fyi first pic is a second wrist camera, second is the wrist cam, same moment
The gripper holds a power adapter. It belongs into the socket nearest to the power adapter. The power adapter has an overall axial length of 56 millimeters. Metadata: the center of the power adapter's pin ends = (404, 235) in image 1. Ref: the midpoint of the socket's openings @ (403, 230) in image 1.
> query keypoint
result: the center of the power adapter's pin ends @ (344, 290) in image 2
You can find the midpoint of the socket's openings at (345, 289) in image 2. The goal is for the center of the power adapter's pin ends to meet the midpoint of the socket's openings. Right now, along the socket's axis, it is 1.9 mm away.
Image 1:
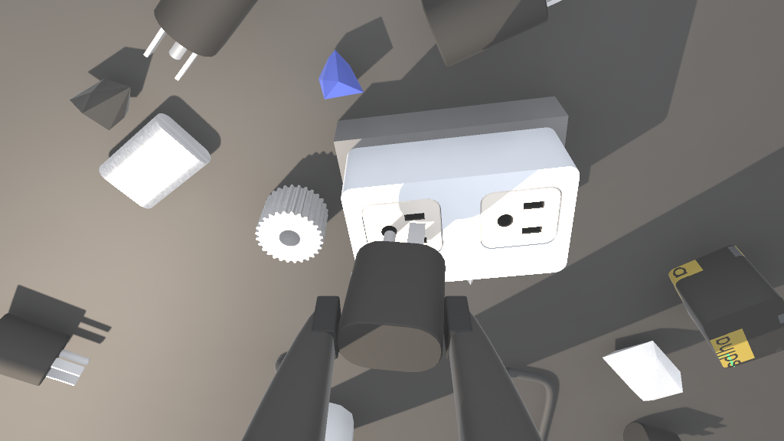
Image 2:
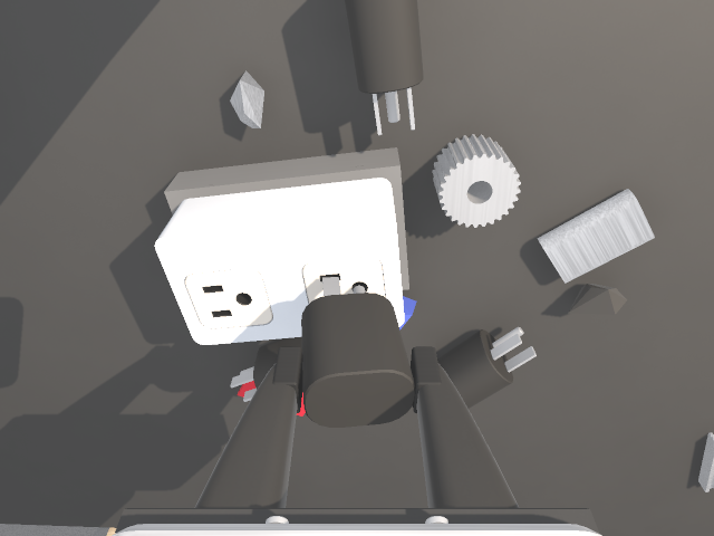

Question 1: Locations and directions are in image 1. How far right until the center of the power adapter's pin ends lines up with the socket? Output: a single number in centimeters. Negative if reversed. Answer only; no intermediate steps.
0.0
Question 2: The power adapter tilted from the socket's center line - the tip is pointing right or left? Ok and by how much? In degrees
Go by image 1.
7° right
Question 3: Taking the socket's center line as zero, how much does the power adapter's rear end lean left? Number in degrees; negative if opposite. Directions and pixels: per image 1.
+7
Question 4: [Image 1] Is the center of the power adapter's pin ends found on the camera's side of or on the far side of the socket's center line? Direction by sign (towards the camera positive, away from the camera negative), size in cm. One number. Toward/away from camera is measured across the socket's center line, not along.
-0.1
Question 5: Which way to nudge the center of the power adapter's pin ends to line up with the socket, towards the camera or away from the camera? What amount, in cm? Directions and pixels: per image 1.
0.1 cm towards
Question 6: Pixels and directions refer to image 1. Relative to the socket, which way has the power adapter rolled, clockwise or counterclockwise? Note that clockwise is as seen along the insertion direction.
Clockwise
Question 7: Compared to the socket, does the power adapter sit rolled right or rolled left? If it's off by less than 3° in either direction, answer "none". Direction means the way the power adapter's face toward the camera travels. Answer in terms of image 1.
Right
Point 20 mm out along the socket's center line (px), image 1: (404, 263)
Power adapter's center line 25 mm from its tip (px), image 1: (398, 279)
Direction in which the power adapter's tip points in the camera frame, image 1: [0.11, -0.62, 0.78]
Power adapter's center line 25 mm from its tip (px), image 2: (350, 332)
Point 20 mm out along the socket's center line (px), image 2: (343, 322)
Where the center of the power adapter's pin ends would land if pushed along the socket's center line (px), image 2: (344, 287)
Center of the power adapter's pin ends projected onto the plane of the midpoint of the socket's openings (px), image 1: (404, 232)
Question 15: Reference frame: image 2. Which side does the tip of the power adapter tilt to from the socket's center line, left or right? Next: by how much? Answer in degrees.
7° left
